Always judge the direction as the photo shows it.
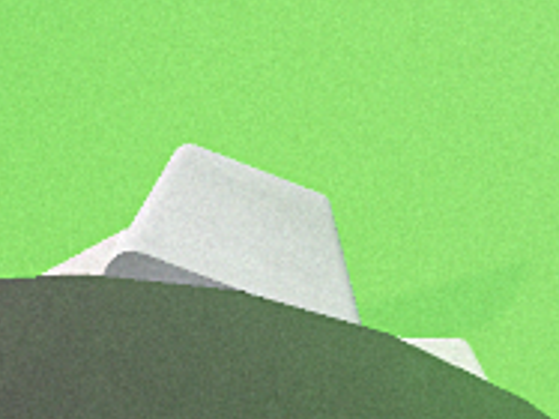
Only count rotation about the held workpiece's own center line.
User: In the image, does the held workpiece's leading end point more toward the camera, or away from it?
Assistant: away

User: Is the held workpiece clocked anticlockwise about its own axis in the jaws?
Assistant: no

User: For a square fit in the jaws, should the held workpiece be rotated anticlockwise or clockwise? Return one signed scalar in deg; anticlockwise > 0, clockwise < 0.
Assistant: 20
